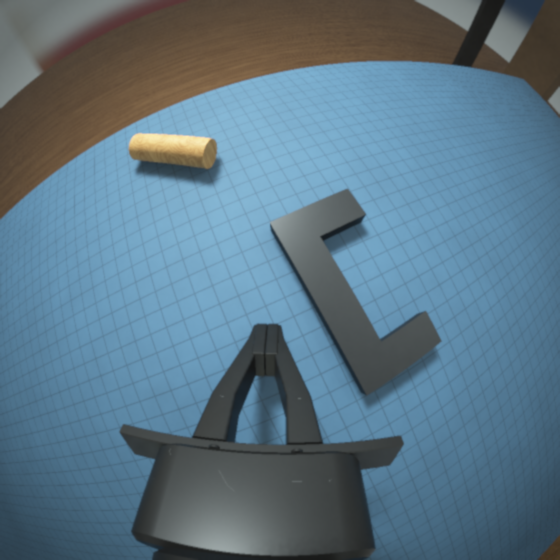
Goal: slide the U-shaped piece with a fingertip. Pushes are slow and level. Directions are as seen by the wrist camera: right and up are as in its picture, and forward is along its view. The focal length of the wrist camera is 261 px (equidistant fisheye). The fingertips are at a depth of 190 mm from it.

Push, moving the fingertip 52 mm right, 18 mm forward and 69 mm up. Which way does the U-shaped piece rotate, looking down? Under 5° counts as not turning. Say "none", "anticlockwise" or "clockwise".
clockwise
